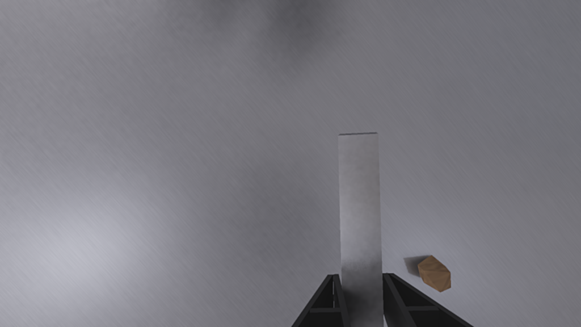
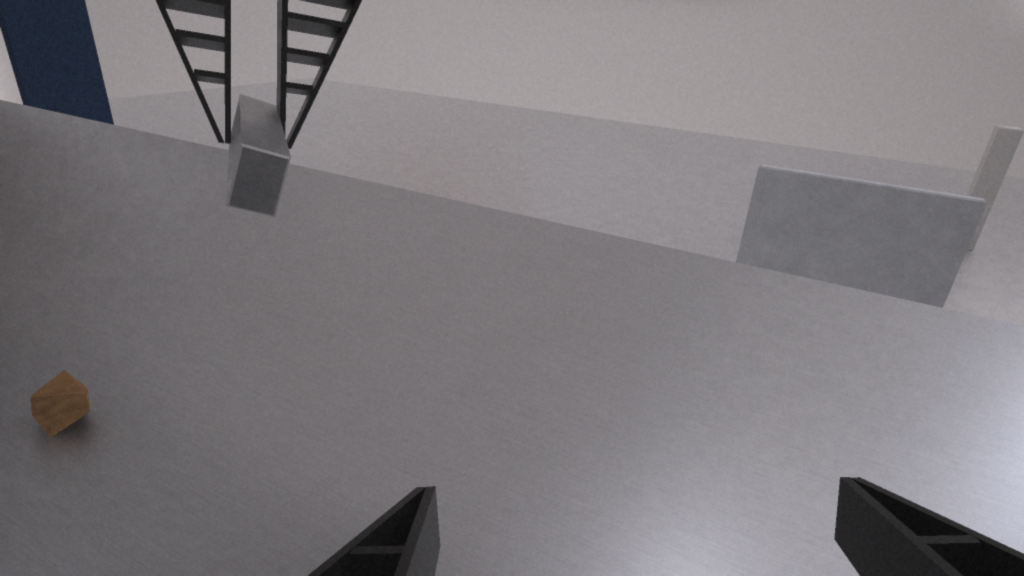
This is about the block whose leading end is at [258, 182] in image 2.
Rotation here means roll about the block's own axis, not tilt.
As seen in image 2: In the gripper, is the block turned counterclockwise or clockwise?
Clockwise
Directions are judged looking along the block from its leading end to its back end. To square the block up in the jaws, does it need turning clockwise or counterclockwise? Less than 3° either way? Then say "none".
Counterclockwise
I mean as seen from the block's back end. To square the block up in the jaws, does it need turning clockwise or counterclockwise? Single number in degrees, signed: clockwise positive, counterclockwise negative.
11
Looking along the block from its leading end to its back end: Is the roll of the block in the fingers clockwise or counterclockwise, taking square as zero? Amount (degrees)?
11° clockwise
